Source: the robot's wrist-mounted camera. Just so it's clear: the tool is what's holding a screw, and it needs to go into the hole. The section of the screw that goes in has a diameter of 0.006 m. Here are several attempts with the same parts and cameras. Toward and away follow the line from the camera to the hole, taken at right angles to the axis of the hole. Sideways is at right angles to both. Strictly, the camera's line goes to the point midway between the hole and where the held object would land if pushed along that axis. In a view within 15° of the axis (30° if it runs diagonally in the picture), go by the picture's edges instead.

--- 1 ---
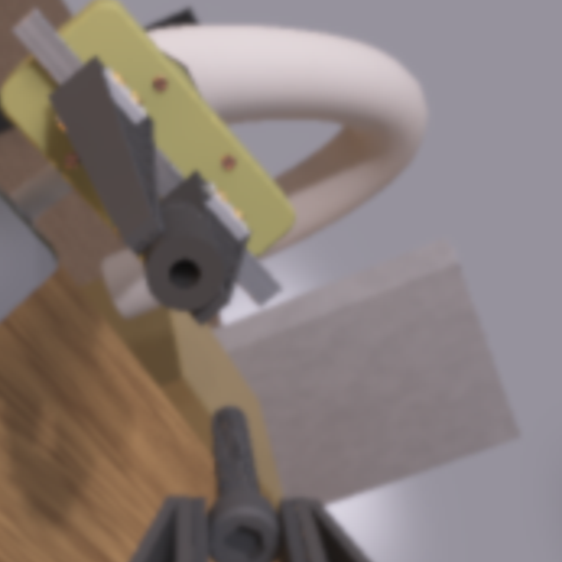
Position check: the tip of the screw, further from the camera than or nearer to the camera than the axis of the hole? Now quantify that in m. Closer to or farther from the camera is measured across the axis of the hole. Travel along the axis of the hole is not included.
further, 0.0031 m

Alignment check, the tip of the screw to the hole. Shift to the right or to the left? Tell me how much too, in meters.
left, 0.0010 m

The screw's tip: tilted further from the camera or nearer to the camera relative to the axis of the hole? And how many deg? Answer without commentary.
further, 5 degrees

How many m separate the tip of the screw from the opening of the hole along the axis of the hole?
0.0619 m

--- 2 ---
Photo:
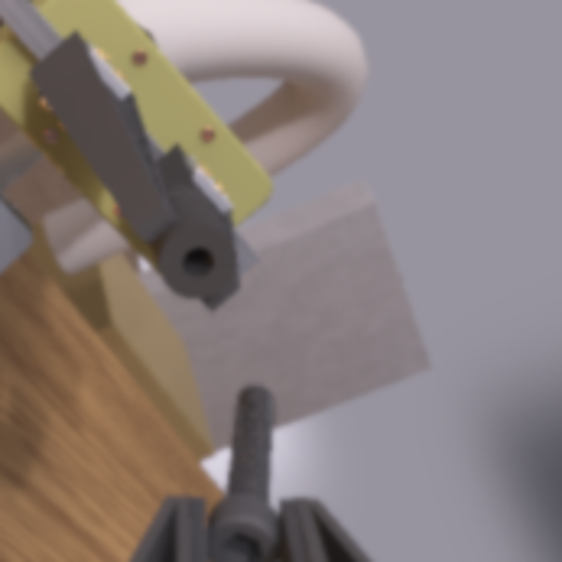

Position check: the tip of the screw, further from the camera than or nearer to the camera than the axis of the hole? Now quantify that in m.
nearer, 0.0034 m

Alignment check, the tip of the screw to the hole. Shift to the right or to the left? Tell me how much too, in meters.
right, 0.0013 m

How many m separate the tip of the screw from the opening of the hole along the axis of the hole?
0.0633 m

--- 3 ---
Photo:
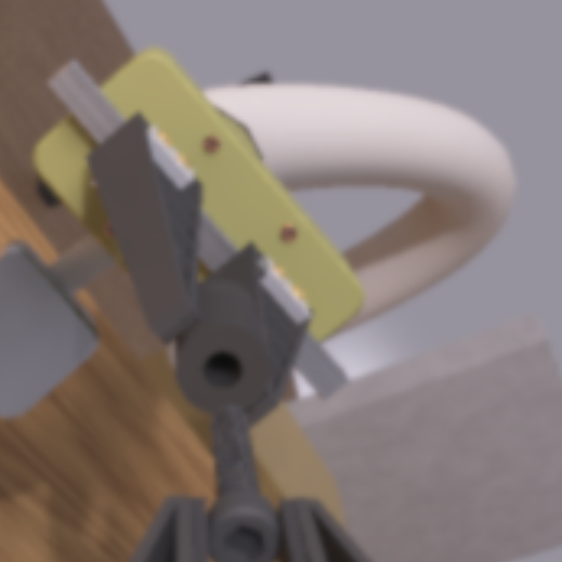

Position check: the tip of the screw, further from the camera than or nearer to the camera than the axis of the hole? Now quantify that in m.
0.0000 m

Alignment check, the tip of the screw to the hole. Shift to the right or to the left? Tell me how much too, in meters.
0.0000 m

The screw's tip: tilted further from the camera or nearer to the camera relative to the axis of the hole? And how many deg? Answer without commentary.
0 degrees

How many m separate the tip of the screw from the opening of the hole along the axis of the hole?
0.0223 m

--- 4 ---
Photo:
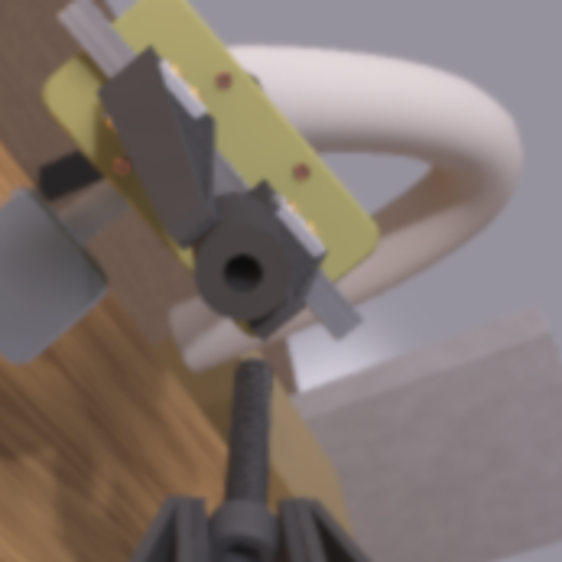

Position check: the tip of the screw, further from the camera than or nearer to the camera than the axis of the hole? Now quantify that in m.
further, 0.0091 m

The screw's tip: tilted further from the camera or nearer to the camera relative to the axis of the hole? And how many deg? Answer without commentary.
nearer, 16 degrees

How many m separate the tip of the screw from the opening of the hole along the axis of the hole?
0.0226 m

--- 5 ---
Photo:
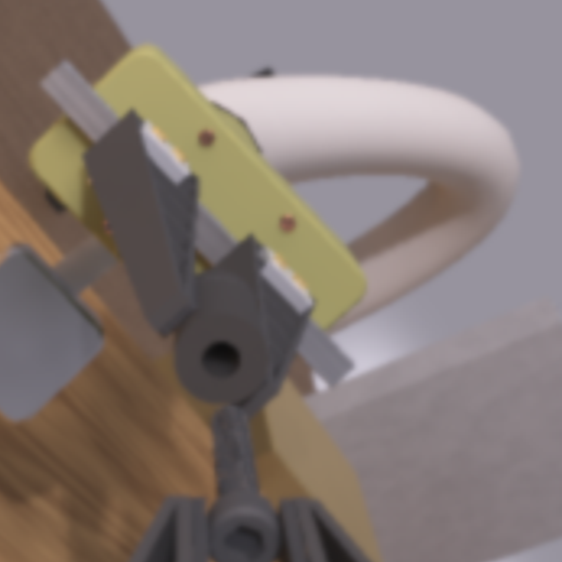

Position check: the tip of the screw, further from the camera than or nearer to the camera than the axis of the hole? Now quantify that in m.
further, 0.0017 m

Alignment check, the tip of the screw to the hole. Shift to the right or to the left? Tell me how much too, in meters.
0.0000 m

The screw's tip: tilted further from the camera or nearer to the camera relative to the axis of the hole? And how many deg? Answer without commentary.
0 degrees

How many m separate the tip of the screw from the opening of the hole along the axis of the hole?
0.0230 m
